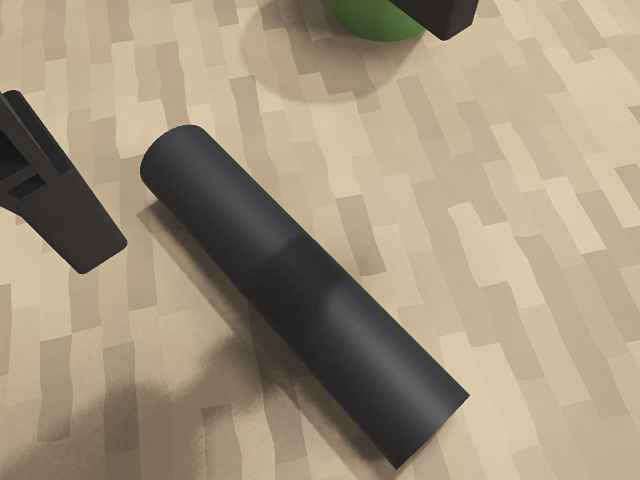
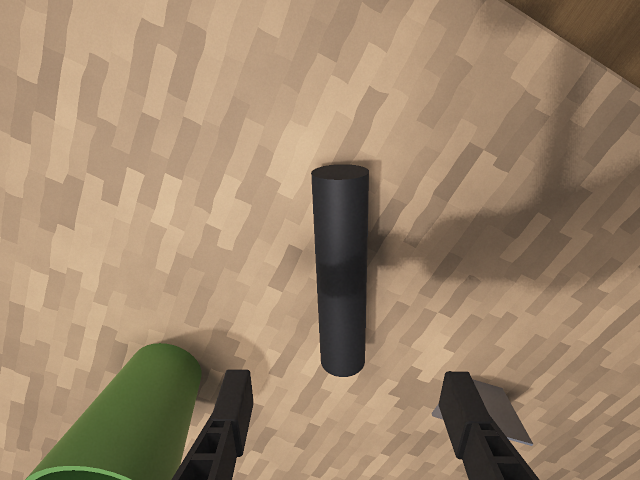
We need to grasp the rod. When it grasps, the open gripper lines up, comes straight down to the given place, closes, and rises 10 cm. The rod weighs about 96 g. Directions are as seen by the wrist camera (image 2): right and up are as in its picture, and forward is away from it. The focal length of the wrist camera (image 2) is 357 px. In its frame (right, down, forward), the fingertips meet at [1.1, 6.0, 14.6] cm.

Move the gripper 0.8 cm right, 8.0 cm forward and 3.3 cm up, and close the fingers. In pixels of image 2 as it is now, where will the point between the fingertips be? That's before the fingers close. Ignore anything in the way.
[349, 283]

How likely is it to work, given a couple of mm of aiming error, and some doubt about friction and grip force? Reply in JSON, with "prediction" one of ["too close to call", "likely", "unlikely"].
{"prediction": "likely"}
